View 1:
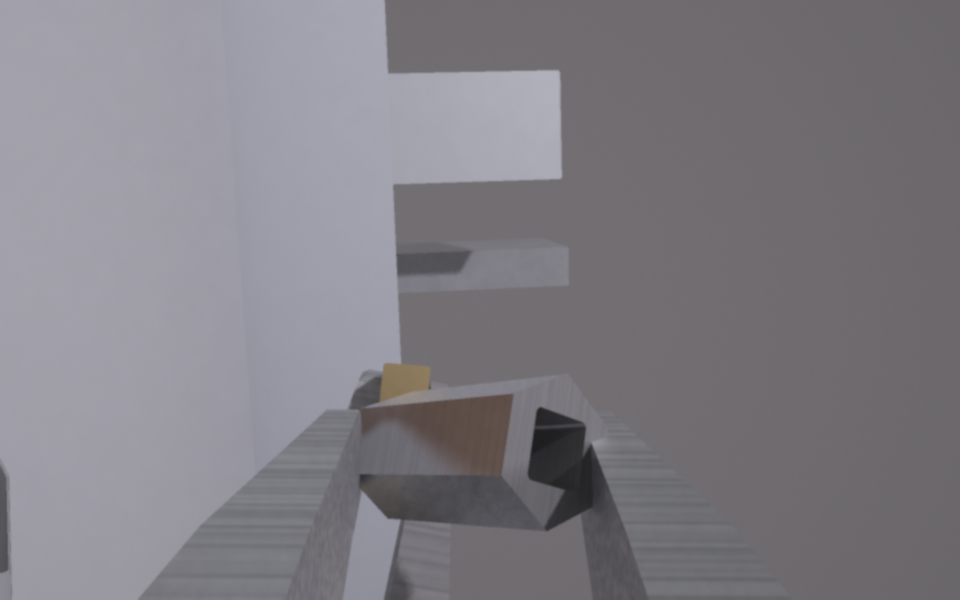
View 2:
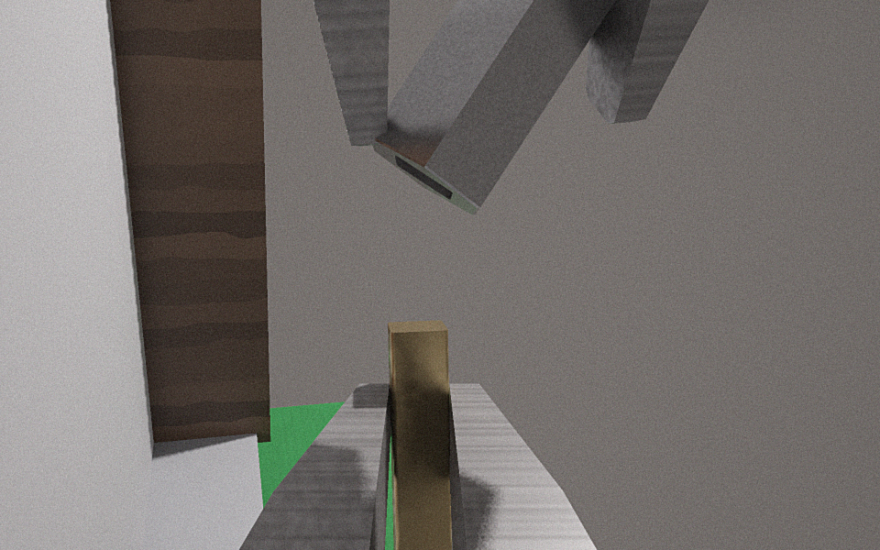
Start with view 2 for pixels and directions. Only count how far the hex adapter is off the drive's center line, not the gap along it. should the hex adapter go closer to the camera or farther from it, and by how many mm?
farther from the camera, 12.9 mm
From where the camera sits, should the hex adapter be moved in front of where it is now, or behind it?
behind
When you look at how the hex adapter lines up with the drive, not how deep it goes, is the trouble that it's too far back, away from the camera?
No
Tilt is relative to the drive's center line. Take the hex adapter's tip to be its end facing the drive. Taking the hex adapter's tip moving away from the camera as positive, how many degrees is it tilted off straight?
-8°
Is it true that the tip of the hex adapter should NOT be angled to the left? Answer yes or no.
yes
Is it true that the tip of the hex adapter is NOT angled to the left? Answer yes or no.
no
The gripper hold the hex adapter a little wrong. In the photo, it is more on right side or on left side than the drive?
Right side
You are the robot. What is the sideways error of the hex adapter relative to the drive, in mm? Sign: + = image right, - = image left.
+1.5 mm
